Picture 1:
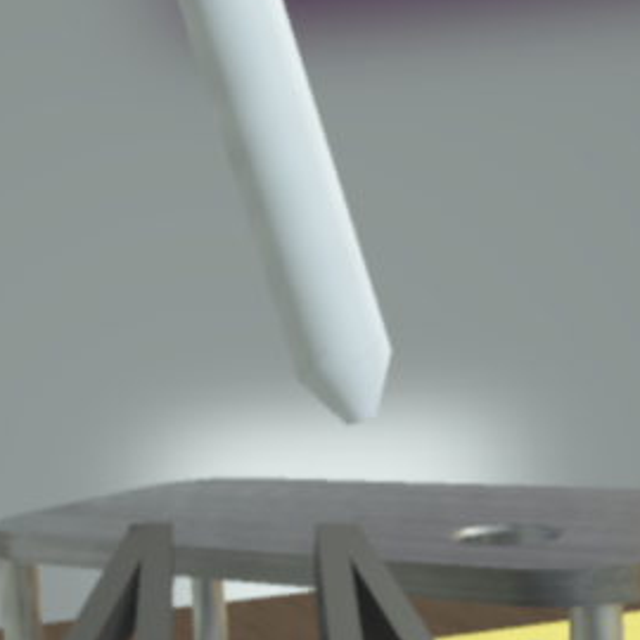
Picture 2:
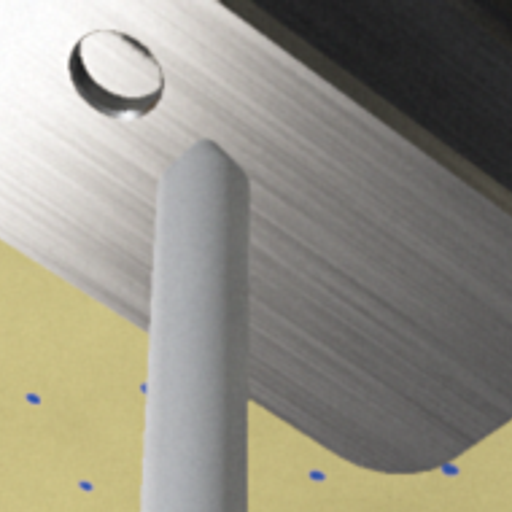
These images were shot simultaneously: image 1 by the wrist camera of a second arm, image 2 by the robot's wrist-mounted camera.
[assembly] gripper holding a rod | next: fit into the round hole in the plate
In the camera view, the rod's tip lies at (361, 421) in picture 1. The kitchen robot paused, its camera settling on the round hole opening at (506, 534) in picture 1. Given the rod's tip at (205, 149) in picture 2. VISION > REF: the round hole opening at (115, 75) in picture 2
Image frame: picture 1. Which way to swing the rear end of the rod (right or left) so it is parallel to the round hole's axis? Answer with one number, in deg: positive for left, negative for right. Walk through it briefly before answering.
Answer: Tip at (361, 421)
30 mm back along its center line: (274, 143)
If it were straight, that would be at (346, 123)
The difference has a component of 74.9 px left
At about 9.86 px/mm, that's 74.9 / 9.86 = 7.6 mm
Its rear end leans asin(7.6 / 30) = 15° that way, so its tip points right
Answer: -15

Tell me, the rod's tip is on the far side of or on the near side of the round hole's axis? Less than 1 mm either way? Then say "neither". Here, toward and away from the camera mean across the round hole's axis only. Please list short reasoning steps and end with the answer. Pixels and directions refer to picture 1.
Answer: Picture 1: tip at (361, 421), round hole at (506, 534)
Picture 2: tip at (205, 149), round hole at (115, 75)
Let g be the gap along the axis, d the offset away from picture 1's camera, and s the offset to the right in picture 1
s ≈ -14.5 mm
In picture 1 it looks 12.2 mm out along the axis: 0.98 g + 0.18 d + 0.01 s = 12.2
In picture 2 it looks 2.0 mm out along the axis: 0.64 g + 0.71 d + 0.3 s = 2.0
Solving: g = 13.1 mm, d = -2.9 mm
Answer: near side

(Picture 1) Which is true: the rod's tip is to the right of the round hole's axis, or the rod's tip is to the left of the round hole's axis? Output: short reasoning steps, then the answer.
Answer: Tip at (361, 421), round hole at (506, 534)
Gap along the axis ≈ 13.0 mm
Pushed straight in, it lands at (367, 545)
Its miss has a component of 139.4 px left
Scale that way ≈ 9.63 px/mm
Offset = 139.4 / 9.63 = 14.5 mm
Answer: left

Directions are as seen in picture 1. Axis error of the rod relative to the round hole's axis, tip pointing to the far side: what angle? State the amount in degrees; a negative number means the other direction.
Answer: -5
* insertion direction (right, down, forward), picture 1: [0.07, 0.99, 0.16]
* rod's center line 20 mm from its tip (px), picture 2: (200, 291)
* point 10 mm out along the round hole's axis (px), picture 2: (88, 129)
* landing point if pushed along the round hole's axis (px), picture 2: (236, 76)
